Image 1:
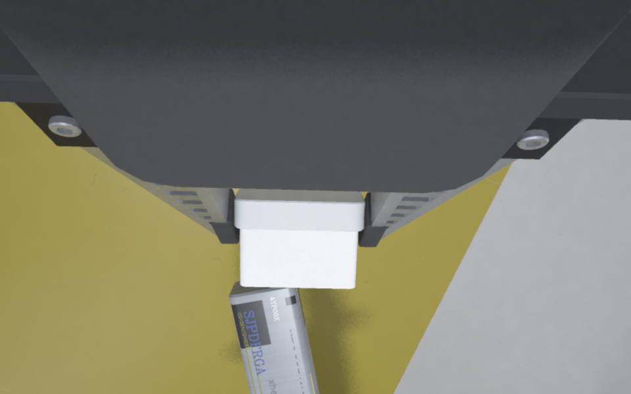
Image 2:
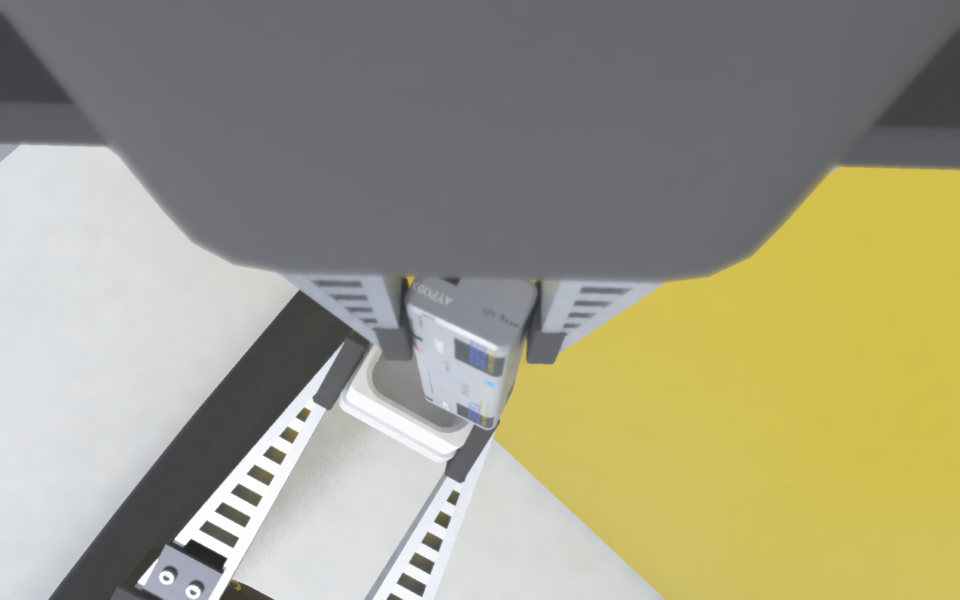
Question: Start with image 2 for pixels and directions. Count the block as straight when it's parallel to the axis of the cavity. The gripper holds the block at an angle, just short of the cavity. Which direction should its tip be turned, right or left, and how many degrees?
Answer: Left, 12.2 degrees

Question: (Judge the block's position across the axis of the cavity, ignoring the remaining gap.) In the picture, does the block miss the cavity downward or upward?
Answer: It misses downward in the picture.

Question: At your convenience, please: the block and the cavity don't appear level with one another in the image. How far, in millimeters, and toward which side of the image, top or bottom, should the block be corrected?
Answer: Toward the top, 4.6 mm

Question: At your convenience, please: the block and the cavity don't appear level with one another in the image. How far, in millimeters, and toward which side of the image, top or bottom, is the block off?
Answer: Toward the bottom, 4.6 mm

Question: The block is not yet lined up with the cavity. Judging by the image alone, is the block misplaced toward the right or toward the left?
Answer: Toward the right

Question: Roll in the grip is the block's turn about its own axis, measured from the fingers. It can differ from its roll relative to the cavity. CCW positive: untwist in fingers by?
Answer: +25.1°

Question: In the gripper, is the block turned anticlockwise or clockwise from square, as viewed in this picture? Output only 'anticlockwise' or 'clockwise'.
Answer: clockwise

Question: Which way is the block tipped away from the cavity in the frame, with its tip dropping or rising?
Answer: dropping

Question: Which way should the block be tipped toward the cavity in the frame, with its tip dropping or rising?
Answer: rising

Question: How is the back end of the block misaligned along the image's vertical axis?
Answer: Tilted up
